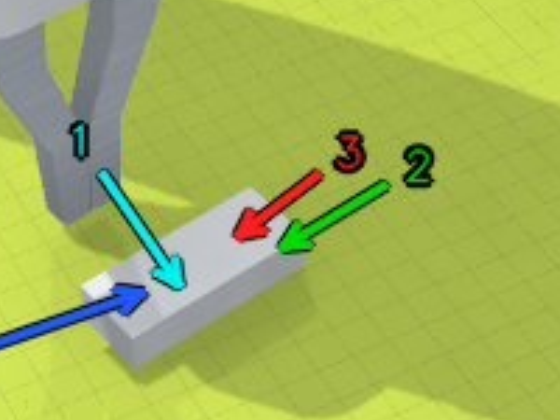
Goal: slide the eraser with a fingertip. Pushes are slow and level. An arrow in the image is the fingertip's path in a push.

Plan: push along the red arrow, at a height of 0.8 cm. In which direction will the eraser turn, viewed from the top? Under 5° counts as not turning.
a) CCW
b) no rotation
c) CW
b
